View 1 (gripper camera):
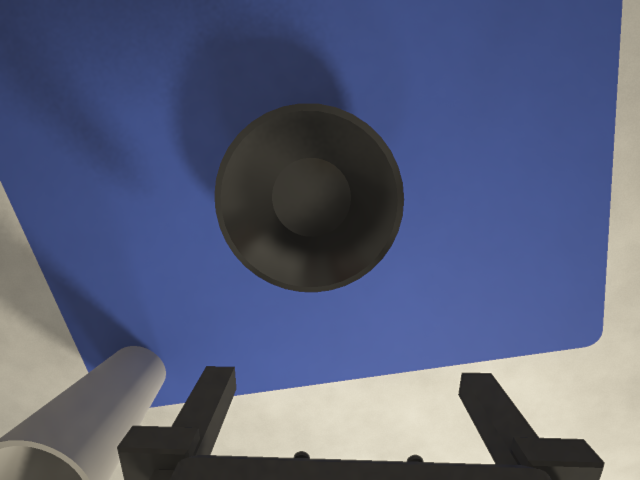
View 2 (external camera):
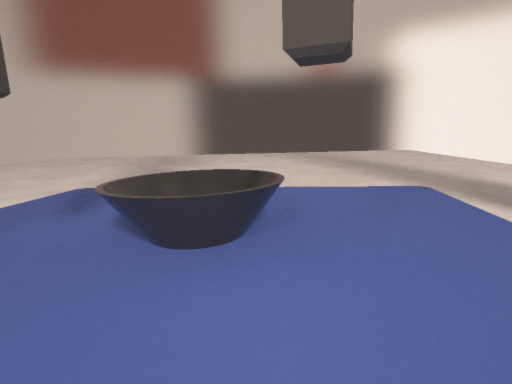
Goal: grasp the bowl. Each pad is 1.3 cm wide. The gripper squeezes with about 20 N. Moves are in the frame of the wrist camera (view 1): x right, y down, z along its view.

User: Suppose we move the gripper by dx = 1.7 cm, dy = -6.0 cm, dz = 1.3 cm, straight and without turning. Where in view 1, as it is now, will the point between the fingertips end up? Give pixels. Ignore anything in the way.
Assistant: [376, 254]

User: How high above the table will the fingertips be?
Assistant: 4.4 cm

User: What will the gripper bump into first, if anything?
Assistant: Nothing

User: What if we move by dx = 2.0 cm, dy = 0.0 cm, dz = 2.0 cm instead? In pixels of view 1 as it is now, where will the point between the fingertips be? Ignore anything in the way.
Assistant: [379, 362]

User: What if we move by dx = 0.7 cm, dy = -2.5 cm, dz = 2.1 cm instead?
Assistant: [355, 316]
